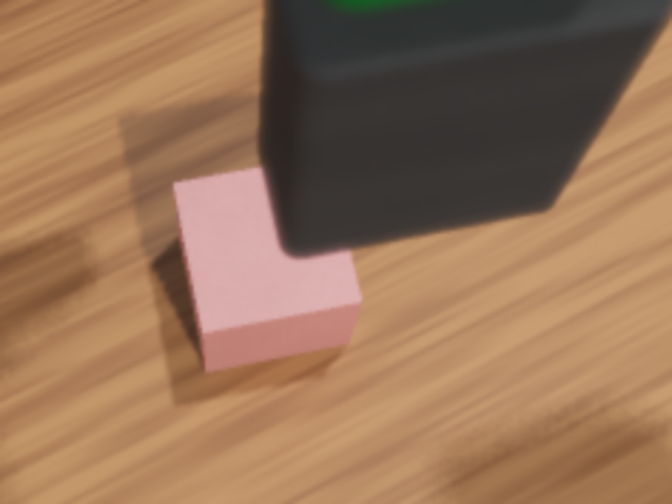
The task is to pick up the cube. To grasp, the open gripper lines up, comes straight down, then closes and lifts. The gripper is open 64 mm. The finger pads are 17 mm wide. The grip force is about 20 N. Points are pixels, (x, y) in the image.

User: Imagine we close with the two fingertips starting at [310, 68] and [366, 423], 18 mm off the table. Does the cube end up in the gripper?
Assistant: Yes
